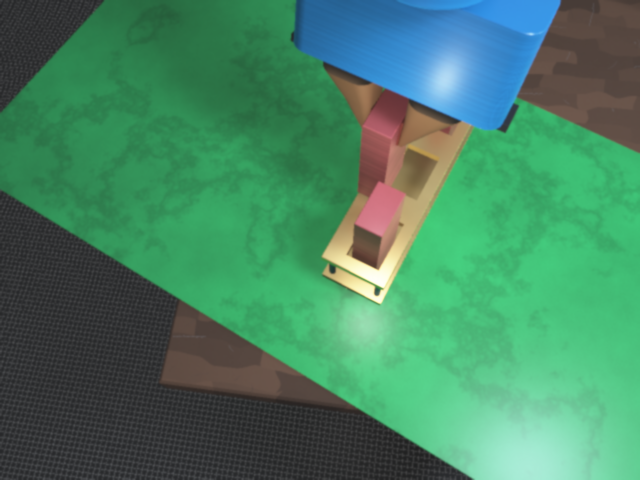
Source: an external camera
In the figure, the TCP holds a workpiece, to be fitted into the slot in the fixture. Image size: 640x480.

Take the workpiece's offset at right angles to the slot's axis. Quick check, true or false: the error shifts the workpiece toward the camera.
True

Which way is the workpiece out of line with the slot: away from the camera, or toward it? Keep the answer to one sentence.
It is out of line toward the camera.

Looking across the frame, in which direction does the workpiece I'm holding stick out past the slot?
To the left.

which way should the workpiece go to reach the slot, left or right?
right

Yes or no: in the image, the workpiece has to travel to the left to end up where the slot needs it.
No
